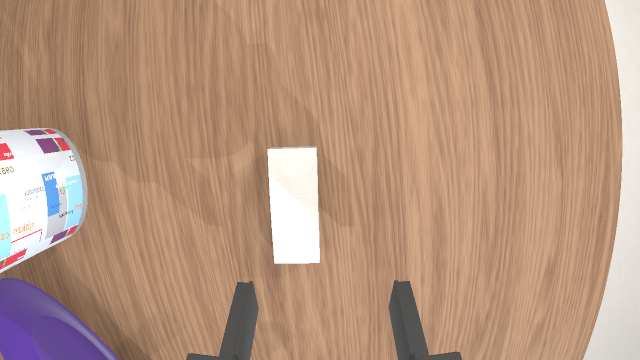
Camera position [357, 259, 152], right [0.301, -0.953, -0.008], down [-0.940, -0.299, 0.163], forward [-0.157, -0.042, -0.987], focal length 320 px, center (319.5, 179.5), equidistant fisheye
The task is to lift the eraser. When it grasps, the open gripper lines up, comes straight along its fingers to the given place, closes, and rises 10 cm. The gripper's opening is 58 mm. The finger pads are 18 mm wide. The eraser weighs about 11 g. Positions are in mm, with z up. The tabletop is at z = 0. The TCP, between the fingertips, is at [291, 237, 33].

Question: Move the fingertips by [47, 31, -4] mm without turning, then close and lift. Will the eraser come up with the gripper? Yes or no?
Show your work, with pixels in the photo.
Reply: Open fingertips: [214, 167] and [358, 165]
Their height above the table: 29 mm
Way in: clear.
Between the pads: nothing. They close 15 mm short of it.
Answer: No
